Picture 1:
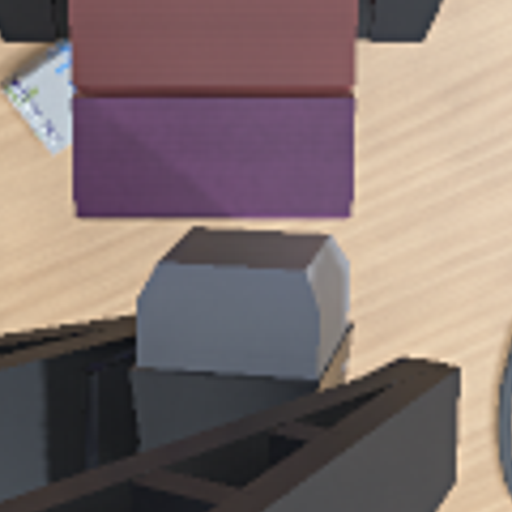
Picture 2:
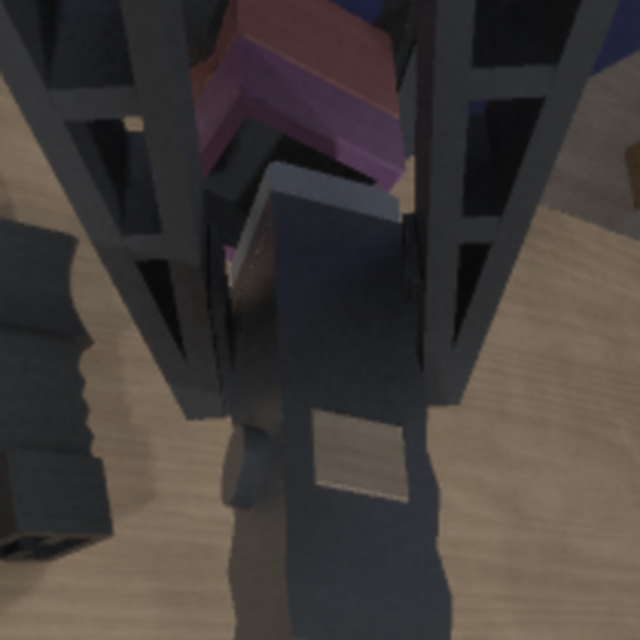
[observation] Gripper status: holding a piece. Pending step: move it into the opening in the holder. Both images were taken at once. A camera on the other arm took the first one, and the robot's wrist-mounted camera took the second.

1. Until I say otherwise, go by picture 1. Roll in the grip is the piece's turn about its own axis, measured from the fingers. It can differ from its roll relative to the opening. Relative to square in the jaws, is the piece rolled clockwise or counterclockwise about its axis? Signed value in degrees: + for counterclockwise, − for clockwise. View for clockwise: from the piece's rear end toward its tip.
-21
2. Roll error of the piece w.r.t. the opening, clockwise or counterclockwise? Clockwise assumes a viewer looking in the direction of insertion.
Counterclockwise
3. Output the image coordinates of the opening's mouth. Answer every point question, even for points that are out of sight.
(213, 189)
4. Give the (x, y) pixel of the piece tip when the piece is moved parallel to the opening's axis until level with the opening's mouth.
(246, 198)
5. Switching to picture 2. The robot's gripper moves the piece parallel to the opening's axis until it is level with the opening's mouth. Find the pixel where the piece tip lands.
(310, 192)
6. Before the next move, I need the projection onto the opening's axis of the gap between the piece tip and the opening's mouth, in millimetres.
3.7
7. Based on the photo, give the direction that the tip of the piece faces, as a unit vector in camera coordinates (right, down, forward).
[-0.06, -0.83, 0.55]
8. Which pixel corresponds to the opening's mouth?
(275, 201)
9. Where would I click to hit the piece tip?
(311, 217)
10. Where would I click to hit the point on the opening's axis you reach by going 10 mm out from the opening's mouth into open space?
(278, 268)
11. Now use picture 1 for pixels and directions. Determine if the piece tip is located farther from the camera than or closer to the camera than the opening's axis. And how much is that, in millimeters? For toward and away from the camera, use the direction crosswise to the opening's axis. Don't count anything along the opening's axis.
2.7 mm closer
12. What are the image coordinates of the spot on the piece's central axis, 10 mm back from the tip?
(246, 376)
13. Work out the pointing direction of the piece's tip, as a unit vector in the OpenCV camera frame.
[0.00, -0.94, -0.34]
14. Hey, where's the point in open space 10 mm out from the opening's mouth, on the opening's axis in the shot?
(213, 318)
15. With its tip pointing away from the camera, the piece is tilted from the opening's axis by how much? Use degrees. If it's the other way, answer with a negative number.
0
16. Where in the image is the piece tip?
(246, 247)
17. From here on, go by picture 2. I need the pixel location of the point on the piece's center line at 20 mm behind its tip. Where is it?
(320, 360)
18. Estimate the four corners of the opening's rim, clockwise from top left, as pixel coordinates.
(247, 114), (377, 180), (300, 278), (175, 222)
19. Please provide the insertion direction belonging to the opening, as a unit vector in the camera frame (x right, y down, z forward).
[-0.06, -0.83, 0.55]
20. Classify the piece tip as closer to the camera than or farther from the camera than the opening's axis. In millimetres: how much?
1.0 mm closer
